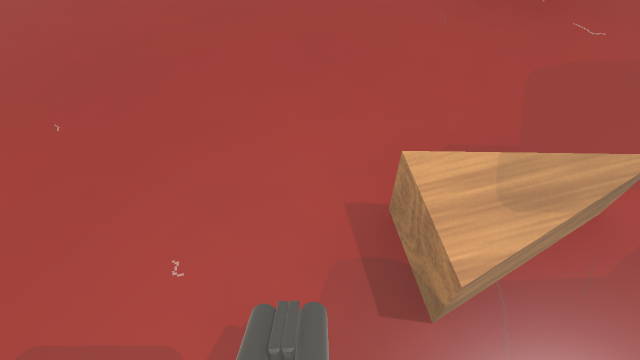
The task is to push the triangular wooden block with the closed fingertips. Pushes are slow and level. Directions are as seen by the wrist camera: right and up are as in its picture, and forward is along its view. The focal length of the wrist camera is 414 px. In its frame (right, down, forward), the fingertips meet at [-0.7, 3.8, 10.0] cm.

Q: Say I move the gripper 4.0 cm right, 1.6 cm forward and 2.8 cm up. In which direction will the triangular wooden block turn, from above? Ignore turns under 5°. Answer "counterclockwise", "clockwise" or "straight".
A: clockwise

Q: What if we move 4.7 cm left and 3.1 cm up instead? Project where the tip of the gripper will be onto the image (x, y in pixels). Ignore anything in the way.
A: [98, 207]

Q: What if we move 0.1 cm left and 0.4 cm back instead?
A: [286, 342]

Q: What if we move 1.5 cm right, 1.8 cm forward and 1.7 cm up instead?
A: [349, 253]

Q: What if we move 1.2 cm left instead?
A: [240, 335]
